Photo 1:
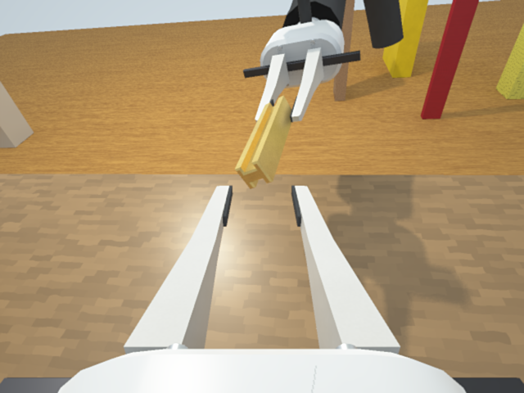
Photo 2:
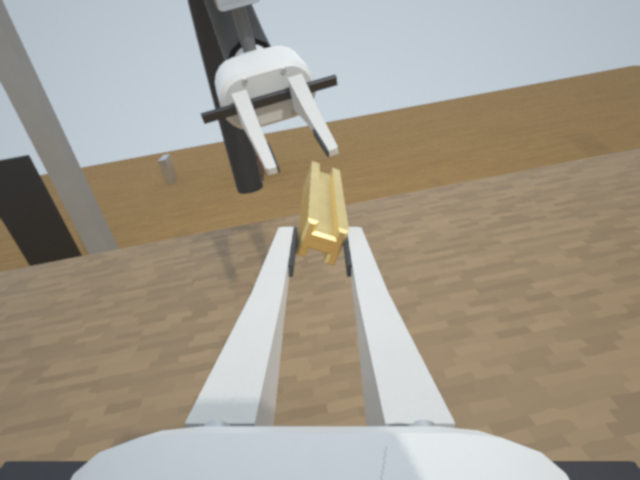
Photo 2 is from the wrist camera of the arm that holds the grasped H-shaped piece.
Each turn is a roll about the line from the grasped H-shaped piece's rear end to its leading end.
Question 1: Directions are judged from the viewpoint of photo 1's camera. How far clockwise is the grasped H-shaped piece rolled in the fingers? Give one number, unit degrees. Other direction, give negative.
-19
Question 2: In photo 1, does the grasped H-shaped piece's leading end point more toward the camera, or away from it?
toward
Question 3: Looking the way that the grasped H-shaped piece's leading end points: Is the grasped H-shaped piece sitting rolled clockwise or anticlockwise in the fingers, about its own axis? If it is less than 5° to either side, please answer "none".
clockwise
